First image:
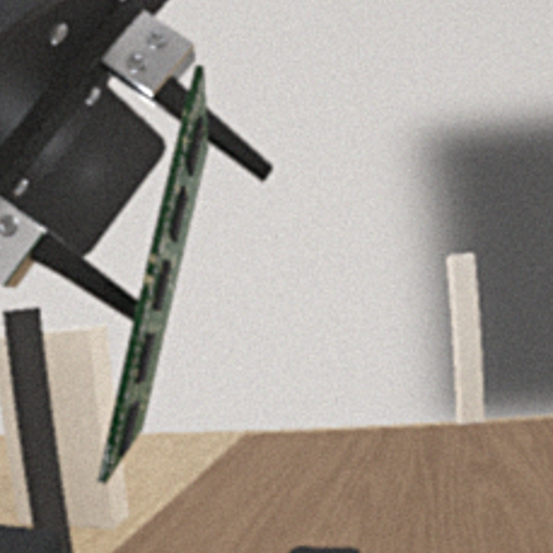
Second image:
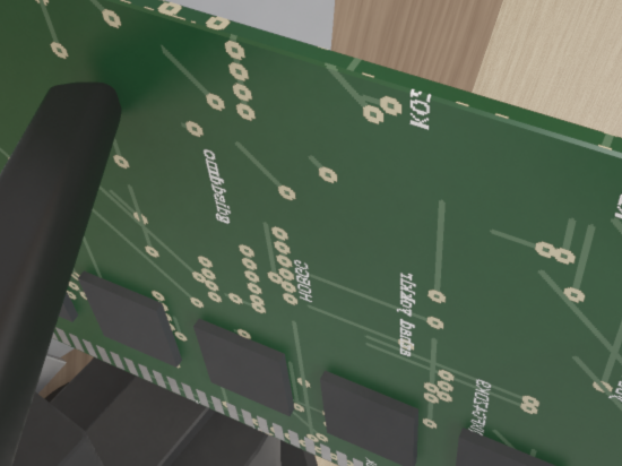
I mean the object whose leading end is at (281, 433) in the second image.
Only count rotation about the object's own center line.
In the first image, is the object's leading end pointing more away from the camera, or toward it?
Toward
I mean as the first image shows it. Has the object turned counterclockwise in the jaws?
Yes
